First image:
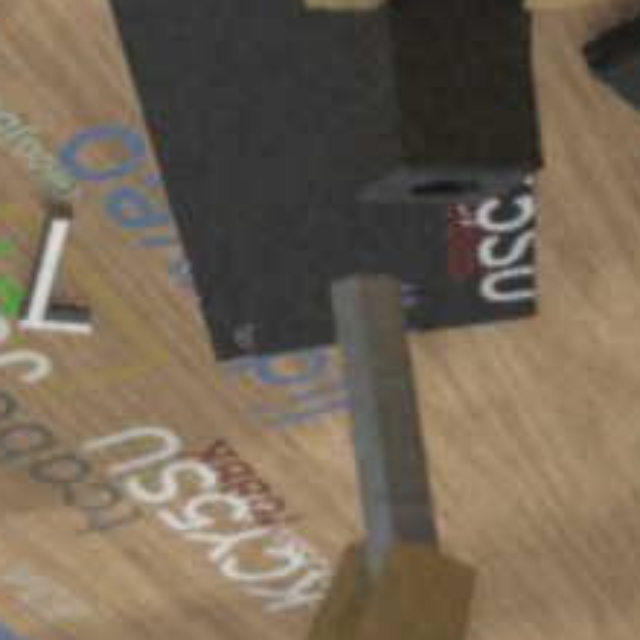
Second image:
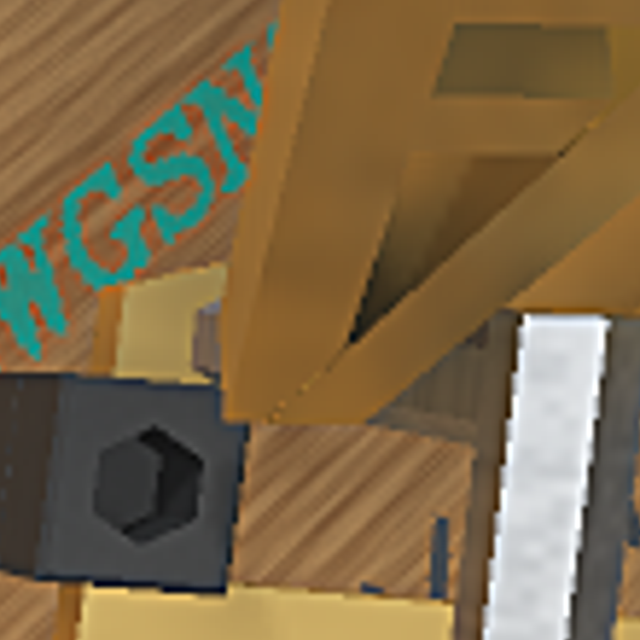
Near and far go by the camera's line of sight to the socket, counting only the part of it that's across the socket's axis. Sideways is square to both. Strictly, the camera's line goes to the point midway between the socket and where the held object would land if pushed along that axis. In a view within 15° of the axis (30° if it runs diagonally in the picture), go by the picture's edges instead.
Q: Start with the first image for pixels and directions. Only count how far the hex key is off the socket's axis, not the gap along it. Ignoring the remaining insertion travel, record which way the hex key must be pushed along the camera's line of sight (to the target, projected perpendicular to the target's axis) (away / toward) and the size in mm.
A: Away, 3 mm
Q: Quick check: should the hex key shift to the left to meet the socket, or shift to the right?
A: It should shift to the right.
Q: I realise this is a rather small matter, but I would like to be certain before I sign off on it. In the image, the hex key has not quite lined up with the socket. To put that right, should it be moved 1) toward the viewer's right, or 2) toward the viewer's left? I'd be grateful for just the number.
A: 1
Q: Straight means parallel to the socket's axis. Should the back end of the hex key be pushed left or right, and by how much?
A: Left, 3°
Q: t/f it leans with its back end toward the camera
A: false
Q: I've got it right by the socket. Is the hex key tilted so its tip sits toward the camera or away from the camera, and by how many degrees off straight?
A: Tip toward the camera, 3°
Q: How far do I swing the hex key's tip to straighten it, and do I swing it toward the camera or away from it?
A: 3°, away from the camera
